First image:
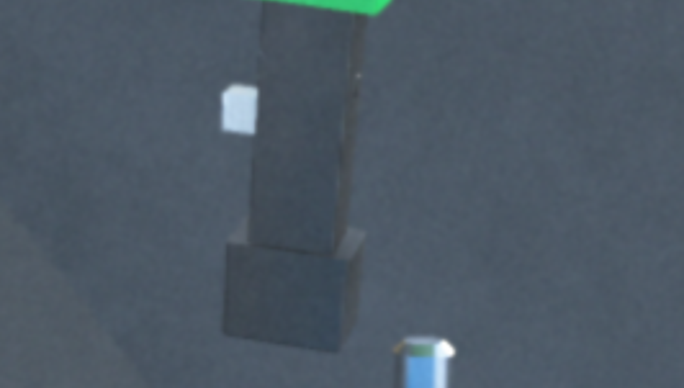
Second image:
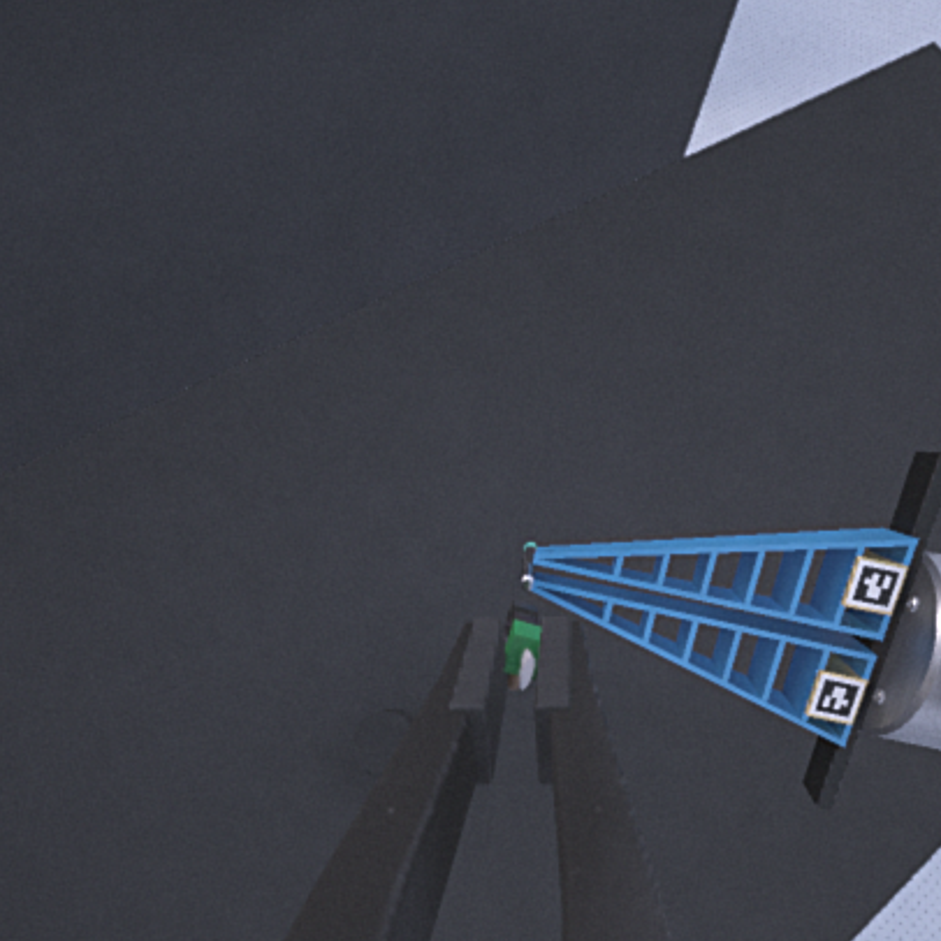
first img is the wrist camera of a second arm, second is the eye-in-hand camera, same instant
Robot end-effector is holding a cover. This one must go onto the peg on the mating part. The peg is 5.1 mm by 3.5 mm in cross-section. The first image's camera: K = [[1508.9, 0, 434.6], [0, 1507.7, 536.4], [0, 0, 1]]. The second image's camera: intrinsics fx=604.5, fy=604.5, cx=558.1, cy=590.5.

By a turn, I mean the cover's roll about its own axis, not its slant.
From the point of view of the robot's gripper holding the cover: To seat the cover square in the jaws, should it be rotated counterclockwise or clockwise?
counterclockwise

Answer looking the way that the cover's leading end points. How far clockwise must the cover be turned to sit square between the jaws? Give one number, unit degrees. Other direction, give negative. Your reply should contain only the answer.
-19

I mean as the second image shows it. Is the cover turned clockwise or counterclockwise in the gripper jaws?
clockwise
